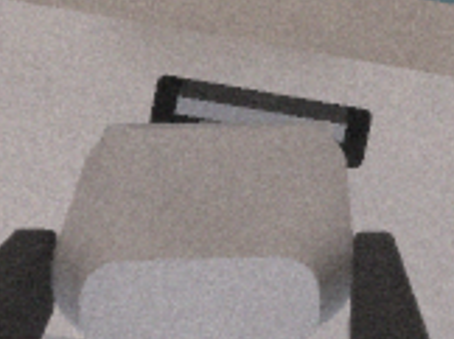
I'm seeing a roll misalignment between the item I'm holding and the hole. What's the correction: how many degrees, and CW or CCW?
10.3° CW
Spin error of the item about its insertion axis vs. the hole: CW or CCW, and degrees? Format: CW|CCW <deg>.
CCW 10.3
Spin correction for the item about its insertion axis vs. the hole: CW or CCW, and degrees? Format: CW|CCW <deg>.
CW 10.3
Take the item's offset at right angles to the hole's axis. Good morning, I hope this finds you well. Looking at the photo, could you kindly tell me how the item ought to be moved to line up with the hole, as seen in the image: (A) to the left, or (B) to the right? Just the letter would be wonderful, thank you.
B
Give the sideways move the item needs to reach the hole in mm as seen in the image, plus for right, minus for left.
+4 mm
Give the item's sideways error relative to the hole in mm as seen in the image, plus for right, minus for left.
-4 mm
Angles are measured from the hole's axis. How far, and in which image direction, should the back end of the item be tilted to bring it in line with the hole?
1.7° to the left
